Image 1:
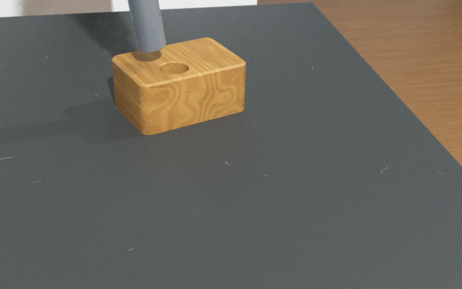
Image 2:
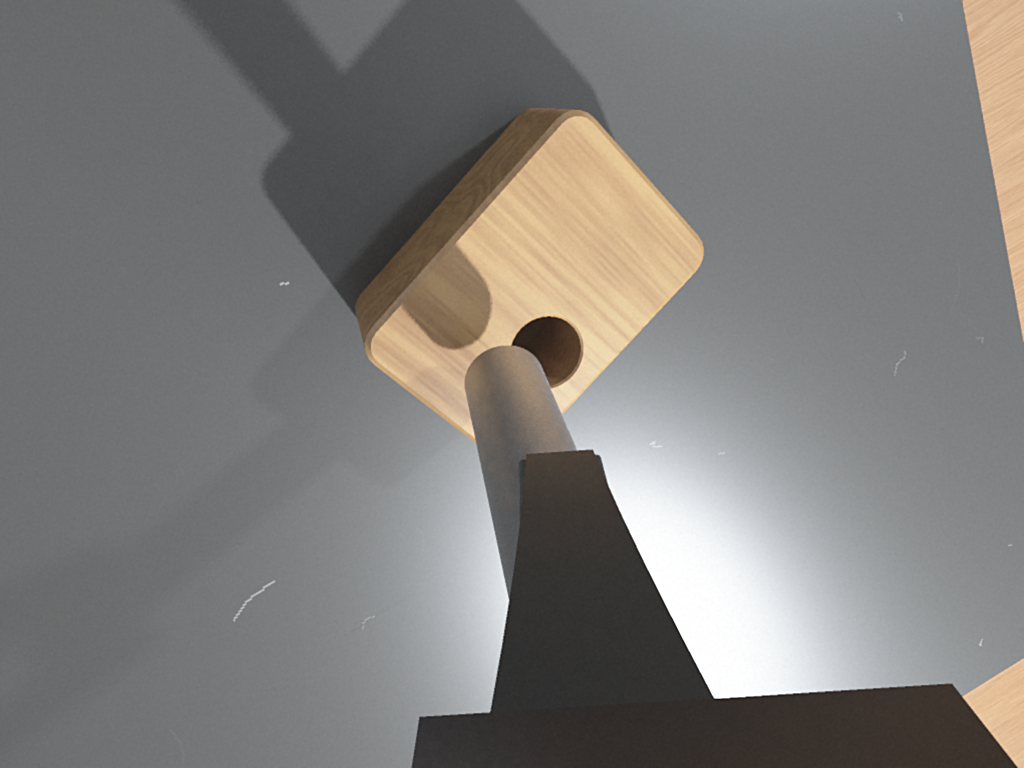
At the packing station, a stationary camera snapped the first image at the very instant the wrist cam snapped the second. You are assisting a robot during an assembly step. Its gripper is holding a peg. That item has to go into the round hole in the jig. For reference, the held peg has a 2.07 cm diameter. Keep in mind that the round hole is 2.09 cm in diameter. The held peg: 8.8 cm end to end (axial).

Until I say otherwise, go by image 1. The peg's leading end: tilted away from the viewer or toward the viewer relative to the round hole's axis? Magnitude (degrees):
away, 3°
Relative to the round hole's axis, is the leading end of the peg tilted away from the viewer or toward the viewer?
away
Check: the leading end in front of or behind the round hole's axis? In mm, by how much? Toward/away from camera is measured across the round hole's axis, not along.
behind, 4 mm
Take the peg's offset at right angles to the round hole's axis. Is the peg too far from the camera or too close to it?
Too far from the camera, by 4 mm.
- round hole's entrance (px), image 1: (174, 67)
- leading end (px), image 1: (151, 47)
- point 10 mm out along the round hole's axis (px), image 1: (173, 54)
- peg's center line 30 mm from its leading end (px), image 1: (144, 8)
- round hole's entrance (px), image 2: (546, 352)
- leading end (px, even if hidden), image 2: (503, 378)
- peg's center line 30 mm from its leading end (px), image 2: (521, 437)
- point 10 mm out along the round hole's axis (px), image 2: (557, 364)
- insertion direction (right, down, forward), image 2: [-0.25, -0.35, 0.90]
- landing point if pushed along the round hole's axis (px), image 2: (491, 362)
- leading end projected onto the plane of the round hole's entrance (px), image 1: (152, 65)
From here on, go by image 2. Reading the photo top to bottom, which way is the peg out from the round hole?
Toward the bottom
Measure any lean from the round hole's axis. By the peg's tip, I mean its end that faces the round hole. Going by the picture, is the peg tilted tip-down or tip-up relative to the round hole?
tip-up
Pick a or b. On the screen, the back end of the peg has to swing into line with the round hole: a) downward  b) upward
b
